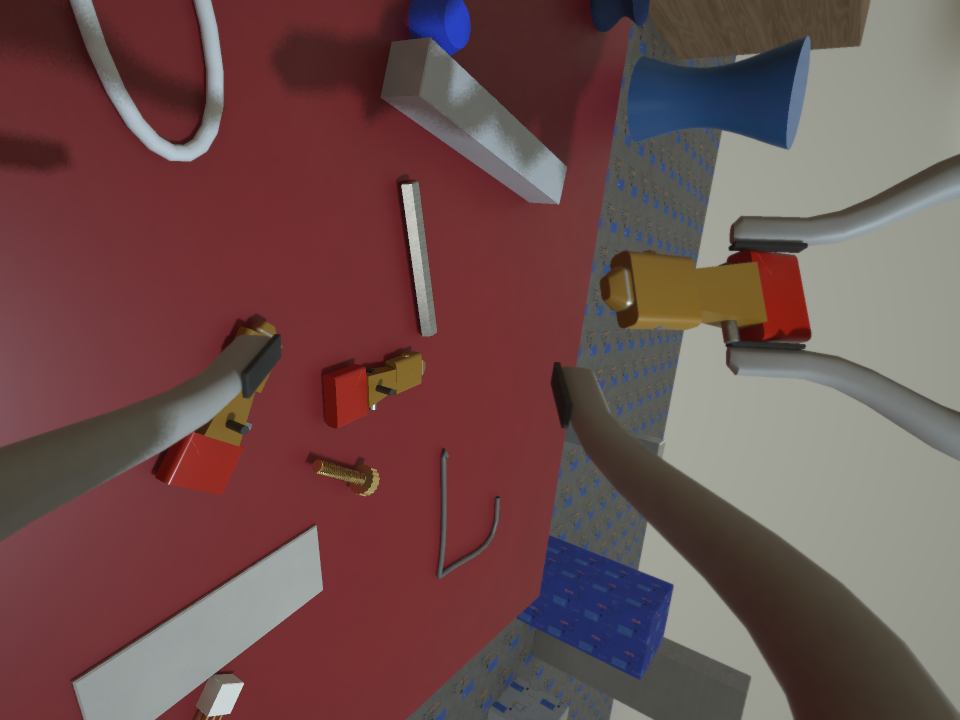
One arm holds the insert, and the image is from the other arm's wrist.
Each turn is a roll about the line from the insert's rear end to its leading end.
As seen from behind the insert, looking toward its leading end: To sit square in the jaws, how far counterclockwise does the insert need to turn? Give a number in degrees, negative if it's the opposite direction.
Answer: 8
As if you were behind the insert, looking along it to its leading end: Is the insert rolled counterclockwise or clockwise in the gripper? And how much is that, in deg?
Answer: Clockwise, 8°
